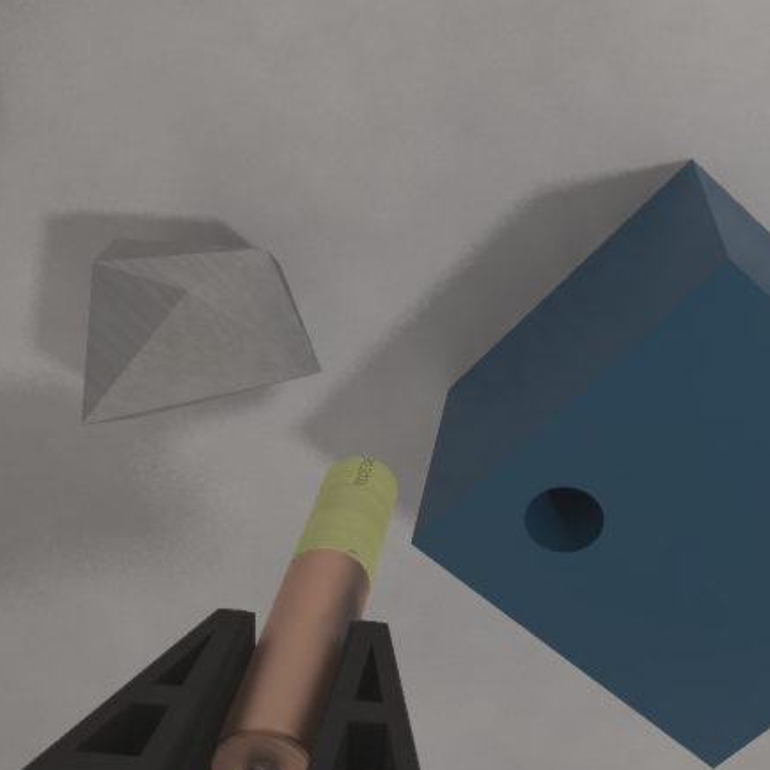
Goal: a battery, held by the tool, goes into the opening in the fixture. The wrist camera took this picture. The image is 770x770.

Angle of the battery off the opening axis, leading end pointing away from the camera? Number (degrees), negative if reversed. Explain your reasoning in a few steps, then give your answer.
Leading end at (361, 485)
30 mm back along its center line: (302, 656)
If it were straight, that would be at (302, 656)
The difference has a component of 0.0 px nearer to the camera
At about 6.8 px/mm, that's 0.0 / 6.8 = 0.0 mm
Its back end leans asin(0.0 / 30) = 0° that way
So: 0

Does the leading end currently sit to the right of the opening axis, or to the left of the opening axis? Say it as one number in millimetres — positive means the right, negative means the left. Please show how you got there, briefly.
Leading end at (361, 485), opening at (564, 520)
Gap along the axis ≈ 0.2 mm
Pushed straight in, it lands at (361, 484)
Its miss has a component of 205.9 px to the left
Scale that way ≈ 6.96 px/mm
Offset = 205.9 / 6.96 = 29.6 mm
So: -29.6

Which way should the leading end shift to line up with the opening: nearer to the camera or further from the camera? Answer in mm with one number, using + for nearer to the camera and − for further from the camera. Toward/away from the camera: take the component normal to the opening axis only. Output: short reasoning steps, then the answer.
Leading end at (361, 485), opening at (564, 520)
Gap along the axis ≈ 0.2 mm
Pushed straight in, it lands at (361, 484)
Its miss has a component of 3.6 px nearer to the camera
Scale that way ≈ 5.74 px/mm
Offset = 3.6 / 5.74 = 0.6 mm
So: -0.6
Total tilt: 0 deg
